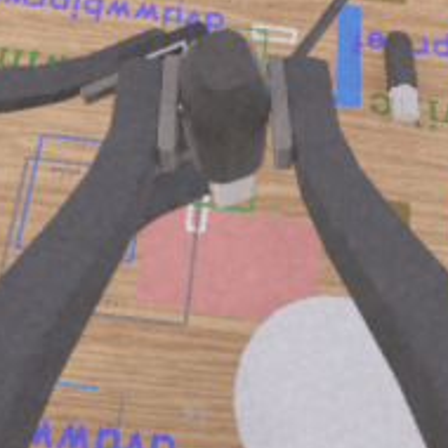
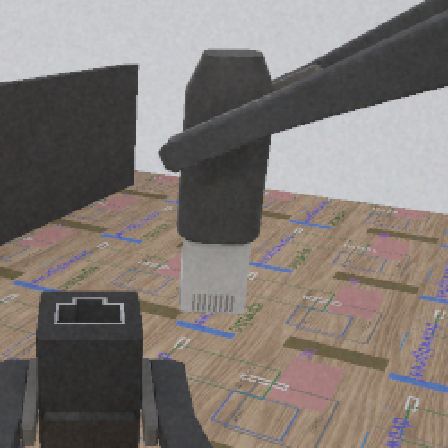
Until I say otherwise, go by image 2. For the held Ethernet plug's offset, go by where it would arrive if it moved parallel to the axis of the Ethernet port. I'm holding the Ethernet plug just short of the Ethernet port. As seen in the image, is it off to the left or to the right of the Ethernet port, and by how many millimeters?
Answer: To the right, 22.8 mm
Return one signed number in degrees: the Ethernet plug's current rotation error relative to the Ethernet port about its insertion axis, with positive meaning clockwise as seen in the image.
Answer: 5
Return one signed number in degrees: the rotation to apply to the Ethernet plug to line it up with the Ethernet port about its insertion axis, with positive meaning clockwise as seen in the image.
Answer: -5
